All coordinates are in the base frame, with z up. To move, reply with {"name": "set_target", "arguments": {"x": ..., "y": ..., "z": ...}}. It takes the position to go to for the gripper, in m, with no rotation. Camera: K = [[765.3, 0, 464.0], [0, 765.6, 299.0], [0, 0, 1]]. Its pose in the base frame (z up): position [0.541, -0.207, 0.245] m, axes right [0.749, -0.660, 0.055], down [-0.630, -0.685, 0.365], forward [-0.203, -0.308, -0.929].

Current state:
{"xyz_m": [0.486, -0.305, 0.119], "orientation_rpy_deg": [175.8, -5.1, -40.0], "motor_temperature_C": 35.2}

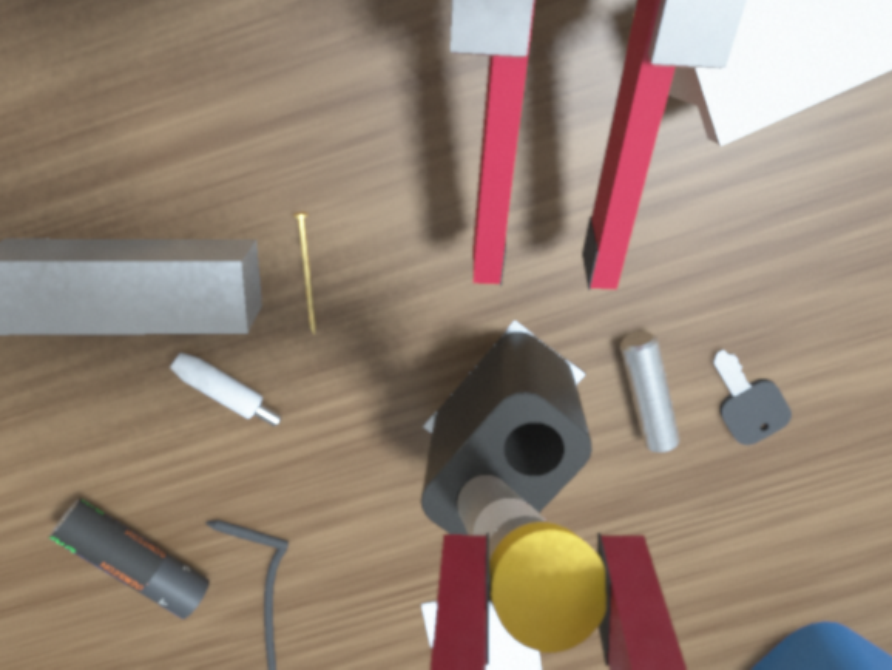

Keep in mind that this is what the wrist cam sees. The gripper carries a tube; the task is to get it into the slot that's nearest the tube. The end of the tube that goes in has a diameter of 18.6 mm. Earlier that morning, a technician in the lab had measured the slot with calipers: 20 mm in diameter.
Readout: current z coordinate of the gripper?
0.119 m
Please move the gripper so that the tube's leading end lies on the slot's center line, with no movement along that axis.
{"name": "set_target", "arguments": {"x": 0.484, "y": -0.307, "z": 0.119}}
